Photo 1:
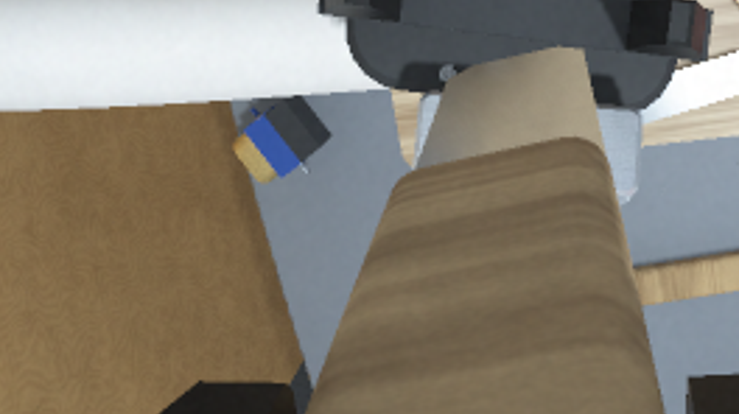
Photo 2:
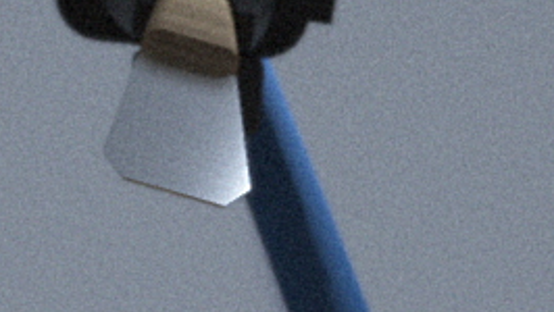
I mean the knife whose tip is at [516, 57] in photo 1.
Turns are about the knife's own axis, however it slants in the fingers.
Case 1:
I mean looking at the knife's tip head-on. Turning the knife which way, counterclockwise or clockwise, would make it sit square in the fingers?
counterclockwise
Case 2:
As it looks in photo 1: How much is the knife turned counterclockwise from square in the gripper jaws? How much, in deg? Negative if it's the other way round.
10
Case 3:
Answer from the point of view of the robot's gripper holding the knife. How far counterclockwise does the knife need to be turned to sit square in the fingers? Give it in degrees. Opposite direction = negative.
-10
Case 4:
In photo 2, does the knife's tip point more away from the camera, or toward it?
toward
